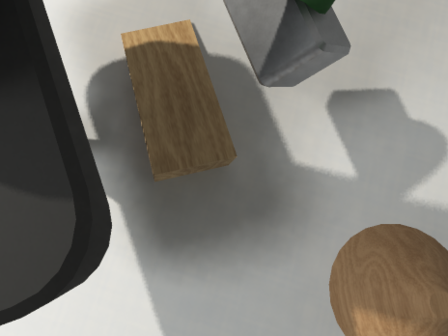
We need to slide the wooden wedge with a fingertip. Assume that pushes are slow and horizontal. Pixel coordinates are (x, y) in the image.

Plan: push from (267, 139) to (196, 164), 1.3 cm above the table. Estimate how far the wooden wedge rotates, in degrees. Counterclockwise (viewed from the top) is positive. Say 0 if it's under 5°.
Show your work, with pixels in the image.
In the image, it goes mostly left.
The center of mass is at (178, 112). Projected to the push's height, it's at (178, 107).
The push's line passes below the center of mass.
Pushing left, below the center of mass, turns it clockwise.
Answer: -25
